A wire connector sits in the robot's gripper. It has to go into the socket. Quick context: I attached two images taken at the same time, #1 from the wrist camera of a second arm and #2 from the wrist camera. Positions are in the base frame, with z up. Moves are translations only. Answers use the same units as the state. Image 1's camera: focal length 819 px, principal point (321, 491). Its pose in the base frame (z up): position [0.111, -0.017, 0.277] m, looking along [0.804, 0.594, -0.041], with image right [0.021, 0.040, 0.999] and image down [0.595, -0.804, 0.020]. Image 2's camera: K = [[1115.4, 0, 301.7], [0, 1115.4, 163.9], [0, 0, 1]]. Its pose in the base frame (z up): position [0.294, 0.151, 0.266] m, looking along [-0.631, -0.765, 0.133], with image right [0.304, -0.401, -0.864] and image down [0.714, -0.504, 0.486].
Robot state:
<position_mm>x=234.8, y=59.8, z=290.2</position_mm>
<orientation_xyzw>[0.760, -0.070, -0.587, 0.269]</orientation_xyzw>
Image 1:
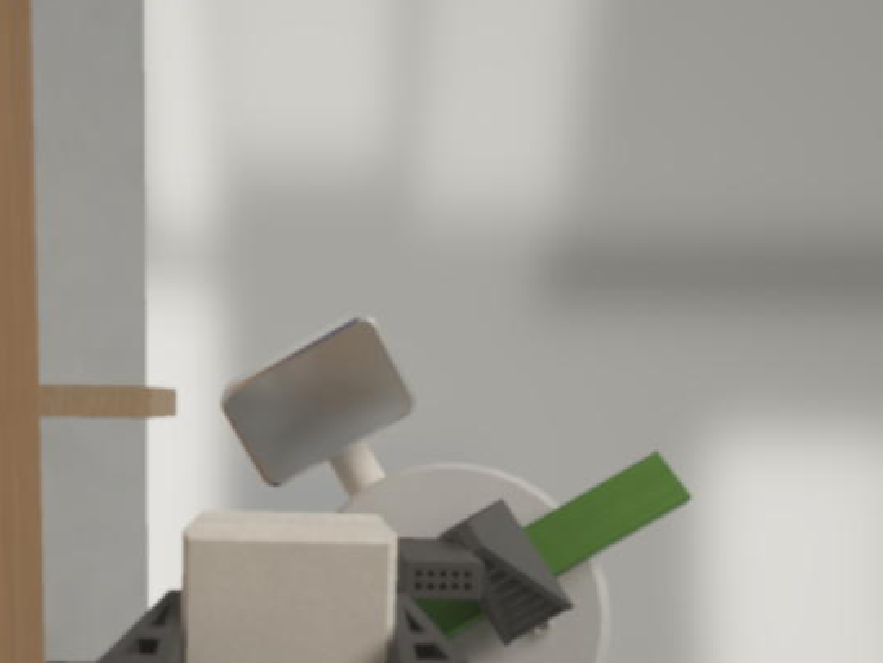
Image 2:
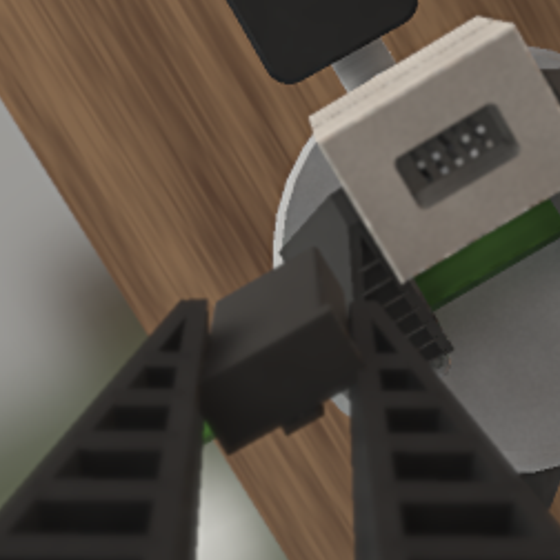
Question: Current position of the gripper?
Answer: x=234.8, y=59.8, z=290.2
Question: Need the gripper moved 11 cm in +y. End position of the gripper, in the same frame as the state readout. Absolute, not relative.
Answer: x=234.8, y=169.8, z=290.2
